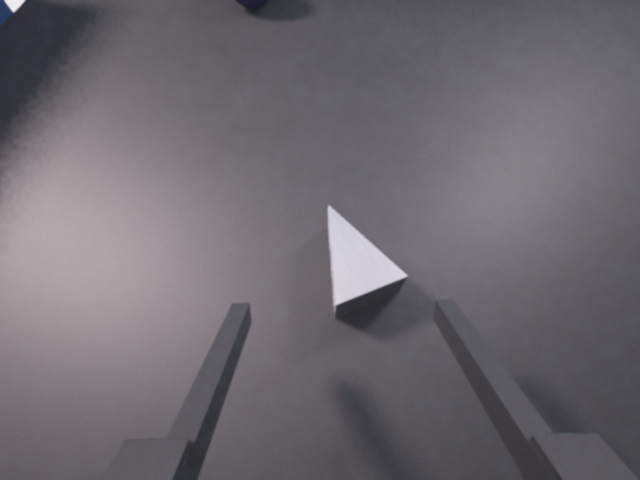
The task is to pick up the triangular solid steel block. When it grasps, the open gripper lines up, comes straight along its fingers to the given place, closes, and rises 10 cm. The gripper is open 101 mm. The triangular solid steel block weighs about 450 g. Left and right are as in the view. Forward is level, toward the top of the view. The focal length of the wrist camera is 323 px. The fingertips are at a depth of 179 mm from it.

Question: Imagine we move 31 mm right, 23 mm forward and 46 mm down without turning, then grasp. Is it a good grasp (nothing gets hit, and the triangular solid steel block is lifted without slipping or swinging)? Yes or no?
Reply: No

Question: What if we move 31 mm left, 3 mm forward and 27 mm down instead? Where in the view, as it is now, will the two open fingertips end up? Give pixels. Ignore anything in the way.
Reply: (211, 319) and (370, 316)

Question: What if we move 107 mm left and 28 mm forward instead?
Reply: (80, 266) and (247, 263)

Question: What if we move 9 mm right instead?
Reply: (268, 311) and (450, 308)
